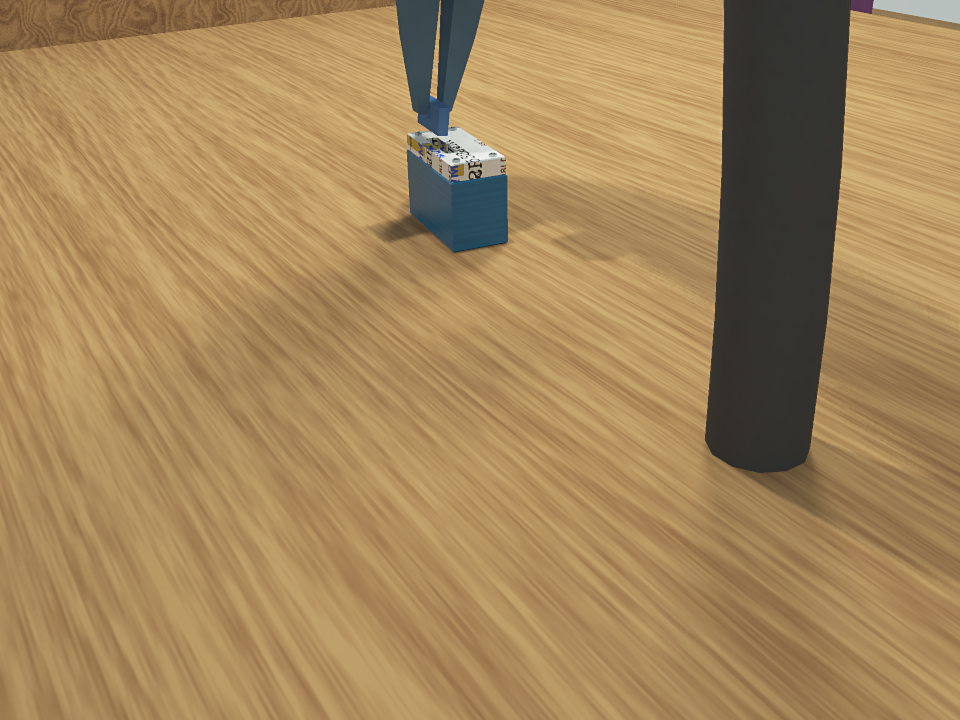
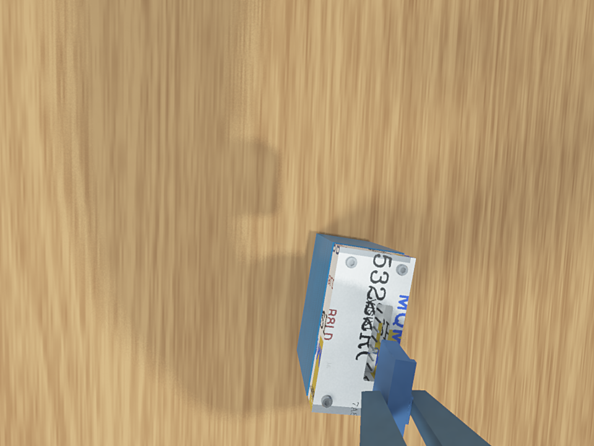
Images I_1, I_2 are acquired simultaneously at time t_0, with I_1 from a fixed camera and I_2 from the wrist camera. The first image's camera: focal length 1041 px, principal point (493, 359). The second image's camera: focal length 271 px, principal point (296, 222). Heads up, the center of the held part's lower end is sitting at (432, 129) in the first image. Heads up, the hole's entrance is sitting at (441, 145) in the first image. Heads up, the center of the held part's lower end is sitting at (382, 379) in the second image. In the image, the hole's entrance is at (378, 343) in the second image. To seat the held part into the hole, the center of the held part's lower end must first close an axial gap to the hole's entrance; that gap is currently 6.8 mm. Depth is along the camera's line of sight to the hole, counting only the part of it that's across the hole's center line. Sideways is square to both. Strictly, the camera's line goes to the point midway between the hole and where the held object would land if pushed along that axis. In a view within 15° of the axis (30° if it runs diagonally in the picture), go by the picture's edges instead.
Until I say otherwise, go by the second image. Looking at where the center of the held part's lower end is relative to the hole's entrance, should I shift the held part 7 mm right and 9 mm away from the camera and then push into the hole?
Not yet. That move goes the wrong way. Swing the held part's tail end 5° right and 5° away from the camera, pivoting on its leading end. Move the held part 7 mm right and 9 mm towards the camera. Then slide it straight in.
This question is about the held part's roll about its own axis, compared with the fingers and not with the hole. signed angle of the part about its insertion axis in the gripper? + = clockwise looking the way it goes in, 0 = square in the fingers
+11°
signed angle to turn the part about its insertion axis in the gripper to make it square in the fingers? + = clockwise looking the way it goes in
-11°
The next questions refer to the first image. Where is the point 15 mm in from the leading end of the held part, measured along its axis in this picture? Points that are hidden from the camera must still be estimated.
(434, 103)
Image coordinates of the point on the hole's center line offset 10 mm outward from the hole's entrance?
(440, 128)
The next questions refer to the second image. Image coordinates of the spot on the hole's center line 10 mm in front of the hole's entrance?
(388, 356)
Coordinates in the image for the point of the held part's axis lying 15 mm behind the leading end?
(396, 406)
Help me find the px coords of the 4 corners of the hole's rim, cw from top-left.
(376, 303), (393, 305), (379, 382), (362, 380)
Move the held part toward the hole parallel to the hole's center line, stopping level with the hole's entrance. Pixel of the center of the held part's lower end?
(375, 369)
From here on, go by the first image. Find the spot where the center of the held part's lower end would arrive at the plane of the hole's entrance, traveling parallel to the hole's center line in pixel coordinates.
(432, 140)
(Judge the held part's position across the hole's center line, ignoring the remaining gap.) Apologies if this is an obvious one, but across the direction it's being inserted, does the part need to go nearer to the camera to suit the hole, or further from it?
nearer
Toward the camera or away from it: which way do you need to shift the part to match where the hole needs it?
Toward
